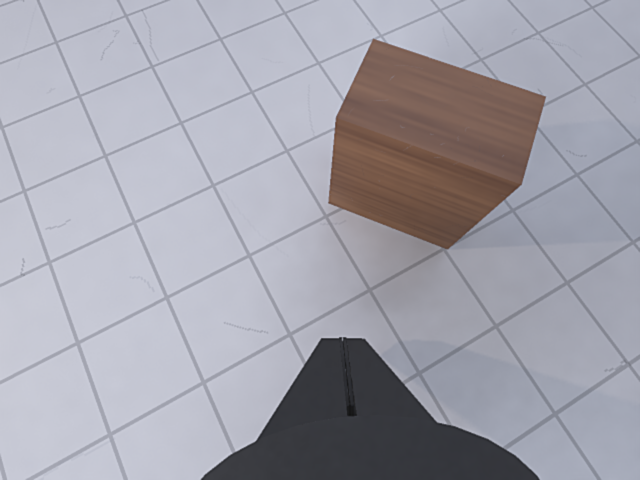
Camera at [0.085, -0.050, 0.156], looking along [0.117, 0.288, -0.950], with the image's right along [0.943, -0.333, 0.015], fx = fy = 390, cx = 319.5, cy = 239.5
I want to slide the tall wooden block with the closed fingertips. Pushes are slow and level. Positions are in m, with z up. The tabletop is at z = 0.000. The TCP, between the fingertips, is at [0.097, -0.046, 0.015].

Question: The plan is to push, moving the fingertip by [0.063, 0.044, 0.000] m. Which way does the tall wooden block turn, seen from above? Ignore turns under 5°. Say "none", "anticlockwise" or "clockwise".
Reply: anticlockwise

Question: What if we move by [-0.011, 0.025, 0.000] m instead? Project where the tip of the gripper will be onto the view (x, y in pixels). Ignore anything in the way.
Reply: [290, 289]

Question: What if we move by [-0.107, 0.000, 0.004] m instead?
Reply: [20, 463]
